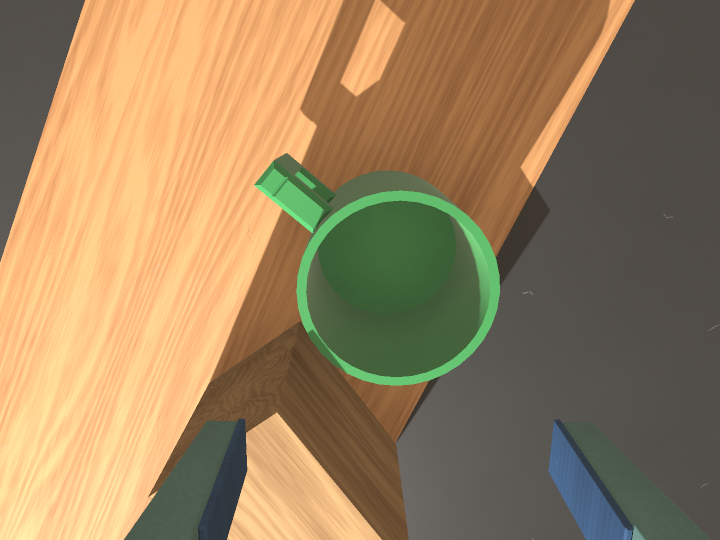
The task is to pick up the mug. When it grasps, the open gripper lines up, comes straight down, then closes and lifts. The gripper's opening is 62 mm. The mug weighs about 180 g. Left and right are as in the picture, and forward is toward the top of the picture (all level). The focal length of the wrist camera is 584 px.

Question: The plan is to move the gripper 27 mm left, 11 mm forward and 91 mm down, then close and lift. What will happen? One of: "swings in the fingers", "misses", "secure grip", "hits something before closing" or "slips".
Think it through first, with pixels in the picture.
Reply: Open fingertips: [212, 273] and [390, 274]
Their height above the table: 83 mm
Way in: clear.
Between the pads: nothing. They close 6 mm short of it.
Answer: misses

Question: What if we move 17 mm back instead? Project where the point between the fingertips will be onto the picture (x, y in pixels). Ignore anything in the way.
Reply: [397, 517]

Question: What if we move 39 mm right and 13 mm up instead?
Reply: [616, 481]

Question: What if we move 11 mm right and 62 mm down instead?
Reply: [418, 334]

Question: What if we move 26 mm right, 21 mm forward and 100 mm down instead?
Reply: [451, 240]

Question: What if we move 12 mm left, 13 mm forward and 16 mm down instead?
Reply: [339, 354]

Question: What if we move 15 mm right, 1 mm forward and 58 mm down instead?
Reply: [435, 337]
